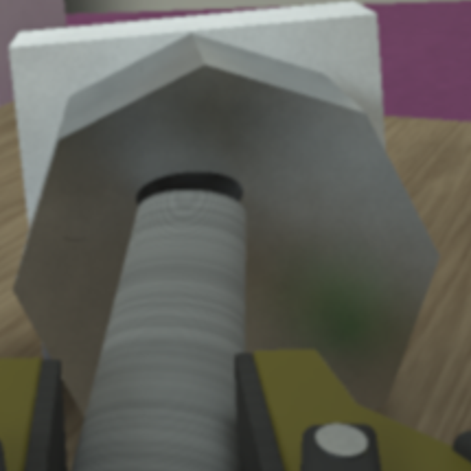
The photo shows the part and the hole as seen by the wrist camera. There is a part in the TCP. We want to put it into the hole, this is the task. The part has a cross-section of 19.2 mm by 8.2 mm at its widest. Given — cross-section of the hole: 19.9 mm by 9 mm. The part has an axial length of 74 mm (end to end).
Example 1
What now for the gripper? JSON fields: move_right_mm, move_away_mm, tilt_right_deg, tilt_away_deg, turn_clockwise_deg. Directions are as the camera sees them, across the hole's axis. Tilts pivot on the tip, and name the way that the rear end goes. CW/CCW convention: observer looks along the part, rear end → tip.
{"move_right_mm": 0.1, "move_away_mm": -1.0, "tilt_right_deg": 9, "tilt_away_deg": -5, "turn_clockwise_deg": -3}
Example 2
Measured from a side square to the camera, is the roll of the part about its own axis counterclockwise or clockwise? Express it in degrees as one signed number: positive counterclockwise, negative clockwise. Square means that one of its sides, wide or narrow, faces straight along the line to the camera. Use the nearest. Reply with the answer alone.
9
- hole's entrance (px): [189, 195]
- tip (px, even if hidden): [191, 209]
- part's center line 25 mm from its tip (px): [181, 289]
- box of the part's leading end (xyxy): [143, 191, 241, 227]
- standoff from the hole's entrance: 4.6 mm
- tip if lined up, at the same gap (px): [191, 204]
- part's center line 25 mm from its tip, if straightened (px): [205, 271]
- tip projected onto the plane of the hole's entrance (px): [189, 200]
